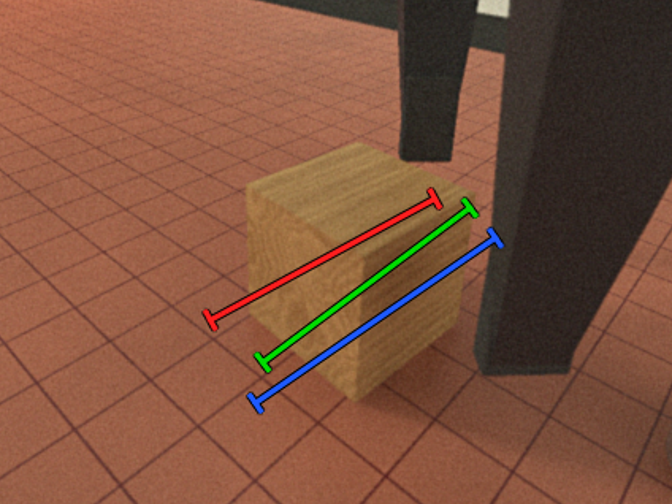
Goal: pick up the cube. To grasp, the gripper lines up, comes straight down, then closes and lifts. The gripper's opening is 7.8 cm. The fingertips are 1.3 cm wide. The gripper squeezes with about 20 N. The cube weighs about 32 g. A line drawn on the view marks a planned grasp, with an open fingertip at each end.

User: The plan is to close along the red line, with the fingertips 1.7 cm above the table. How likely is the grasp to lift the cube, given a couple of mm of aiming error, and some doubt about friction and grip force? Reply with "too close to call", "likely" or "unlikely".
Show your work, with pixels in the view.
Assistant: Open fingertips: [210, 320] and [434, 198]
Way in: clear.
The fingers overlap it by 2.1 cm from their tips.
Width at the pads: 3.7 cm
Once gripped, the pads press on it head-on.
Weight: about 32 g
Center of mass: [356, 256], 0.7 cm horizontally from the middle of where it's gripped
The pads can hold that.
Answer: likely
